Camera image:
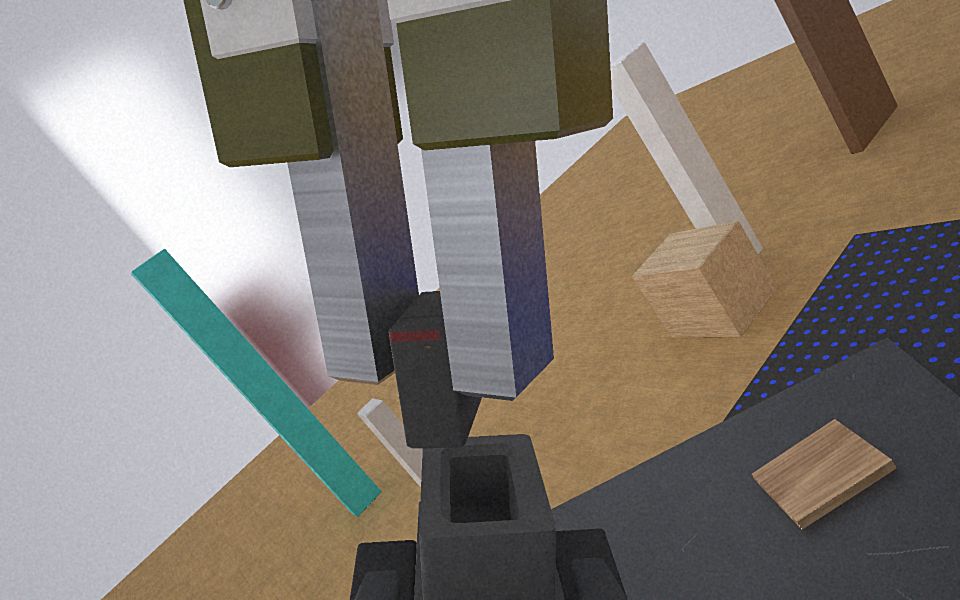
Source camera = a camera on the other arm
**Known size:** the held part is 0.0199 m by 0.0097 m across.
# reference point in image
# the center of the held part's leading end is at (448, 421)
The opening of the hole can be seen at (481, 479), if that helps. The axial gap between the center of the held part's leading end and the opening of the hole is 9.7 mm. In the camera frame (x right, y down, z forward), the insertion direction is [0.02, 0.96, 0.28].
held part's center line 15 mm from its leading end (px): (436, 339)
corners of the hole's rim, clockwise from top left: (448, 450), (507, 447), (521, 513), (450, 517)
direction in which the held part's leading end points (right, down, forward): [0.11, 0.95, 0.28]
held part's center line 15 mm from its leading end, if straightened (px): (444, 338)
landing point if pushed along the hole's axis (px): (450, 471)

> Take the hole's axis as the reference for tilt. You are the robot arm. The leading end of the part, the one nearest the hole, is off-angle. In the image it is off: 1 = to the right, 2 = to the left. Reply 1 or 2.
1

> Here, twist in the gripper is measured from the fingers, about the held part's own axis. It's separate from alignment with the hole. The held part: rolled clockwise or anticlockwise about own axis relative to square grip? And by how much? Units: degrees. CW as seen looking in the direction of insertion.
anticlockwise, 18 degrees

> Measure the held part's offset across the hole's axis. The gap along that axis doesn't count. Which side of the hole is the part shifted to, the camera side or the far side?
The far side, 3 mm.

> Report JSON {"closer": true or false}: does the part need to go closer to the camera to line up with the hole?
{"closer": true}

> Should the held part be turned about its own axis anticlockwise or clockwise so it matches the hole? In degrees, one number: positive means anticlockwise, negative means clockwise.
13

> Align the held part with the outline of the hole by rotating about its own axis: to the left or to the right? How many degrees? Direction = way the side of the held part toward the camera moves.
right, 13 degrees
